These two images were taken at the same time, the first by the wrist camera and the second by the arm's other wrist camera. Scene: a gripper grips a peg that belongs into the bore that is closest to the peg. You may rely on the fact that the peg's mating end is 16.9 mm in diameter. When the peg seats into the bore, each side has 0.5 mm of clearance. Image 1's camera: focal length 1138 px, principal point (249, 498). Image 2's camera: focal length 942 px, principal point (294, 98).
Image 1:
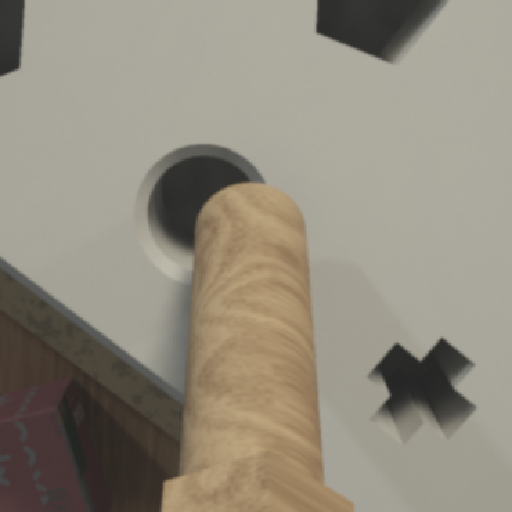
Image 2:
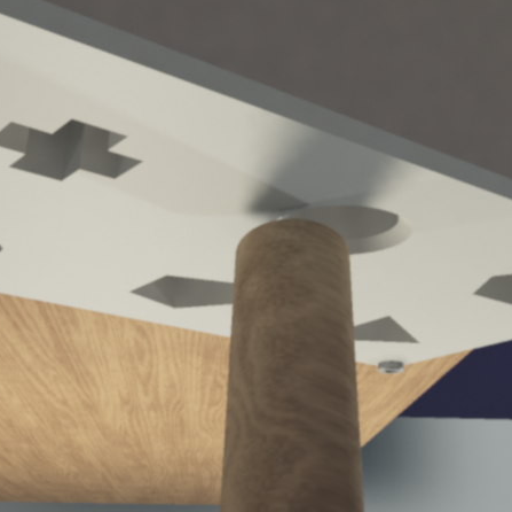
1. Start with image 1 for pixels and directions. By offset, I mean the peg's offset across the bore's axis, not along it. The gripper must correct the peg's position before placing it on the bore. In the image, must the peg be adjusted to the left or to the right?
To the left
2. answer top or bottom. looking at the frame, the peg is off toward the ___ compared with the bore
bottom
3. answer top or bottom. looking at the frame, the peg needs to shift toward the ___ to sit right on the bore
top
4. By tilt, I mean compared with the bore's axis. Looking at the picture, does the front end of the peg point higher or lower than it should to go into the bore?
higher
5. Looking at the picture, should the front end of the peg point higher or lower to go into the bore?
lower
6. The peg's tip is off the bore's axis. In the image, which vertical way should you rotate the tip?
Down
